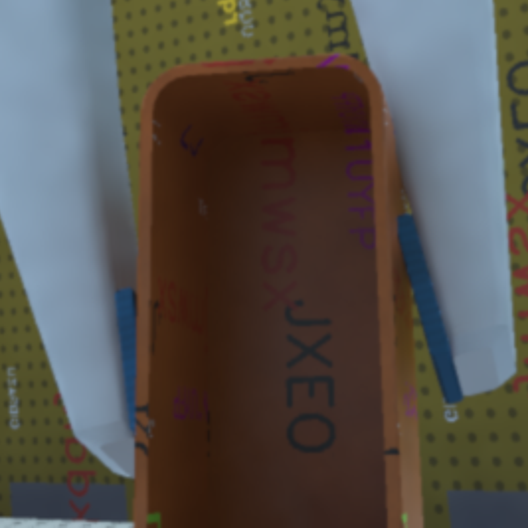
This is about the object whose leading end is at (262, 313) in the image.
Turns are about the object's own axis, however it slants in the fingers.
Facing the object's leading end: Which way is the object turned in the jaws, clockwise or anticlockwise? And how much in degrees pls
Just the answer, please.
12.7 degrees clockwise

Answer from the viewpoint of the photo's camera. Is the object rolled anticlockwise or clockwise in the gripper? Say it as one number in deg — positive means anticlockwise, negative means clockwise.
-12.7
